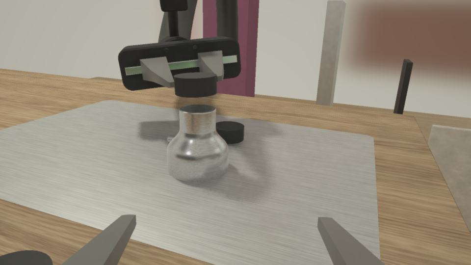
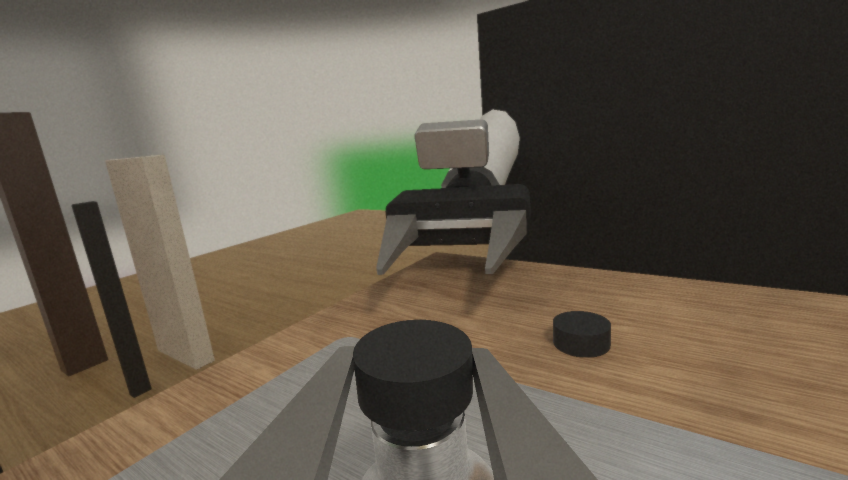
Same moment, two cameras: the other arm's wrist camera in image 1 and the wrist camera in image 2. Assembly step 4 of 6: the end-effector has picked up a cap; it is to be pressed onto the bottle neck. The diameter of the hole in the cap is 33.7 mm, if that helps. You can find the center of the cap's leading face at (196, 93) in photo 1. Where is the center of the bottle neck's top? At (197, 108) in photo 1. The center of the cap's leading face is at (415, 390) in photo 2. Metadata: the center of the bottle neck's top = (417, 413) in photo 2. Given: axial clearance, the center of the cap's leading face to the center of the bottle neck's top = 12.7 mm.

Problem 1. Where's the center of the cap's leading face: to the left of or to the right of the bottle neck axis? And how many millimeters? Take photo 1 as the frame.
left, 1.2 mm

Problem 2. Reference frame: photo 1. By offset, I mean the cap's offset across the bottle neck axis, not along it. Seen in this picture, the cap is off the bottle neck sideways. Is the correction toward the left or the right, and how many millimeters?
Toward the right, 1.2 mm

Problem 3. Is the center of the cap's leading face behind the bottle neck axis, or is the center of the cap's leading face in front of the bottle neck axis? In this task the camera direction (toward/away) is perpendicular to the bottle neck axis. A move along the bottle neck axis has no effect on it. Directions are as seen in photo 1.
behind

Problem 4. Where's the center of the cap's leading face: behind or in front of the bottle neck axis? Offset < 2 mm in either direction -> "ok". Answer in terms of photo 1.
behind

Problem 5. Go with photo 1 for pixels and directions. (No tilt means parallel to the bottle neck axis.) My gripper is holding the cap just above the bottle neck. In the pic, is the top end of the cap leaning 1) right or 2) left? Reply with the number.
2

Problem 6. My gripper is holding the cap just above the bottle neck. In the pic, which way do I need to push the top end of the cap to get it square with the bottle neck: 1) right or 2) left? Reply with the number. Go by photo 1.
1

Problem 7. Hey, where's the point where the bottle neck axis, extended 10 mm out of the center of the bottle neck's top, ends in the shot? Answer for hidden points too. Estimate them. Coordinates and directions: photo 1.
(197, 97)

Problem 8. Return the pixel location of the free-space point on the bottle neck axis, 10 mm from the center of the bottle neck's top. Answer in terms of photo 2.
(414, 388)

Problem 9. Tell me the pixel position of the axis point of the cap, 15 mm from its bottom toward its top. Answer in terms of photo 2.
(412, 350)

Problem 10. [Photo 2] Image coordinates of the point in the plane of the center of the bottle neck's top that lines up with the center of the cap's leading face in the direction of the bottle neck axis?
(419, 423)

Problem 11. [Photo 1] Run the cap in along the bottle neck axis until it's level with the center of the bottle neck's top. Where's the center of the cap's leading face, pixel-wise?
(196, 107)
